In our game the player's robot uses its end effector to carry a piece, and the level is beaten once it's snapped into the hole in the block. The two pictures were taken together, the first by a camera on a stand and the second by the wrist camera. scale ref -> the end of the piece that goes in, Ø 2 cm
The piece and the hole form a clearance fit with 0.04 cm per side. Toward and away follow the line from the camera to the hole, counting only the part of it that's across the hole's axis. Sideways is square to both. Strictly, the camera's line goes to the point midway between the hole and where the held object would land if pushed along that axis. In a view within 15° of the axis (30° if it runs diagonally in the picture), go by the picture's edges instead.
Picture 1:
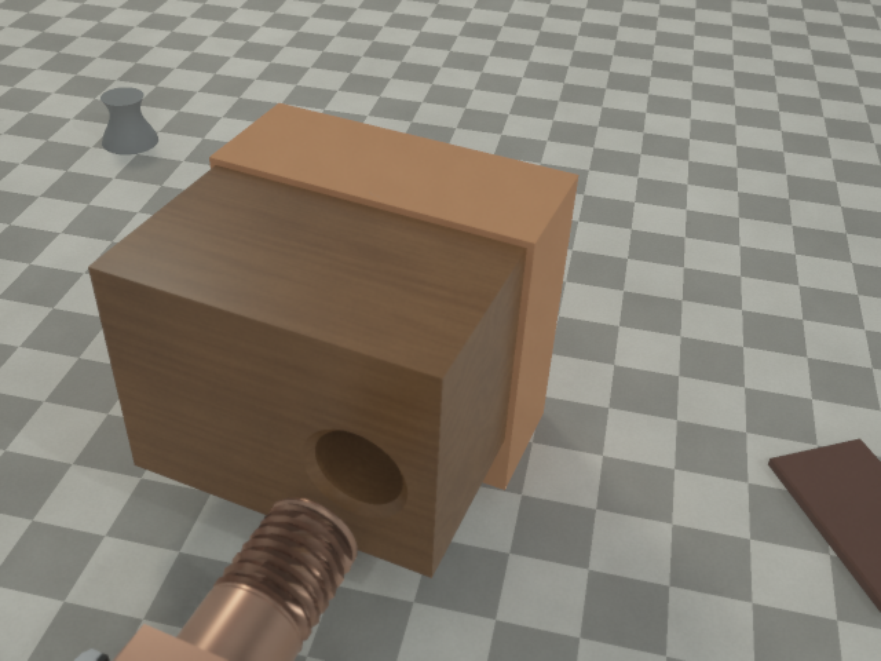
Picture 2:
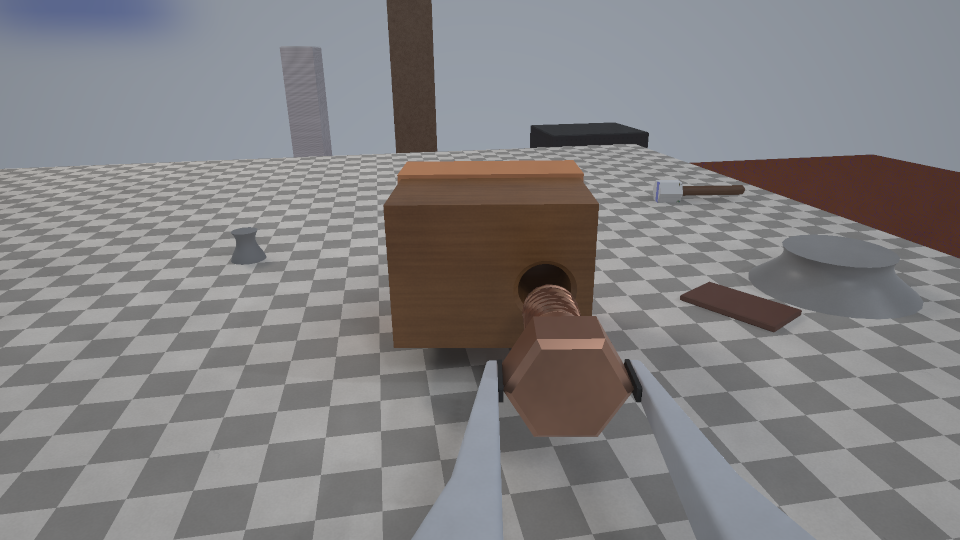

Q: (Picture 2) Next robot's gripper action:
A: It's lined up and straight, so push it straight in.
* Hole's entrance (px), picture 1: (353, 474)
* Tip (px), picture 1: (315, 531)
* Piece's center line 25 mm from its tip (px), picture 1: (246, 633)
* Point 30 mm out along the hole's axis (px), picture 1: (280, 583)
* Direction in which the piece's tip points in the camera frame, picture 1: [0.39, -0.57, 0.72]
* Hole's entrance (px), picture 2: (545, 290)
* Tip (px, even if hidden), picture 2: (549, 308)
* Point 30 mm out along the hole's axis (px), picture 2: (553, 325)
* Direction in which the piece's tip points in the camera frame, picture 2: [0.01, -0.36, 0.93]
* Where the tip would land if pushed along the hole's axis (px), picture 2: (545, 290)
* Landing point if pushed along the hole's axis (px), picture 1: (353, 474)

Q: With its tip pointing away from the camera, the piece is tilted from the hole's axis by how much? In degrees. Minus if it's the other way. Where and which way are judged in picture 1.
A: -0.1

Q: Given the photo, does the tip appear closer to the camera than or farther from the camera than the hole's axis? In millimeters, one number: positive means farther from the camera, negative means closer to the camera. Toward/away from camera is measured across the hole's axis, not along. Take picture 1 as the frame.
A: -0.2

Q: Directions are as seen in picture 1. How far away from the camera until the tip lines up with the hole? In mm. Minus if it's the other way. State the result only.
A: +0.2
